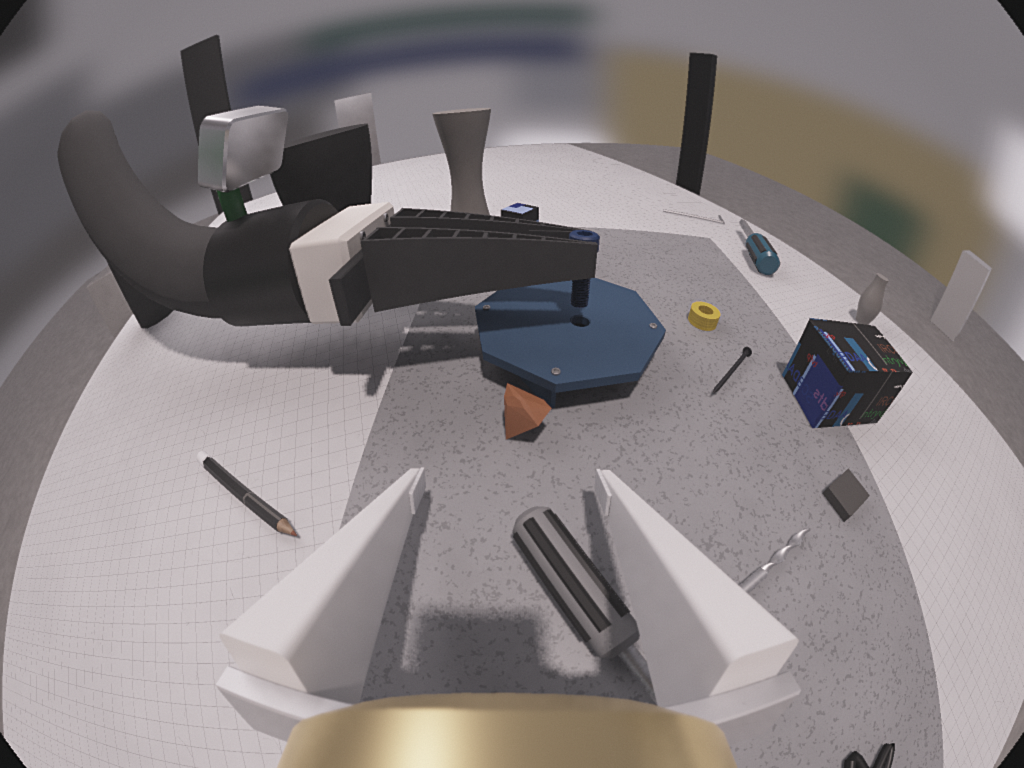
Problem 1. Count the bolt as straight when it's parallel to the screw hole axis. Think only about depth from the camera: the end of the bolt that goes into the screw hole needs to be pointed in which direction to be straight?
Away from the camera
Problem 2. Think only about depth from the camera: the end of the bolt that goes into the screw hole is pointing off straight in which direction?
Toward the camera
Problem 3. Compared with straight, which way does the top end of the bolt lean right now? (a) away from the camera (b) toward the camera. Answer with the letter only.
a
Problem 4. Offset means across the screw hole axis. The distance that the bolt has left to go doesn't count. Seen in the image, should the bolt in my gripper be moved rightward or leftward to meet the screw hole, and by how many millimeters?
Rightward, 1.5 mm
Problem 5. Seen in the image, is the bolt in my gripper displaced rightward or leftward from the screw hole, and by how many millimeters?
Leftward, 1.5 mm
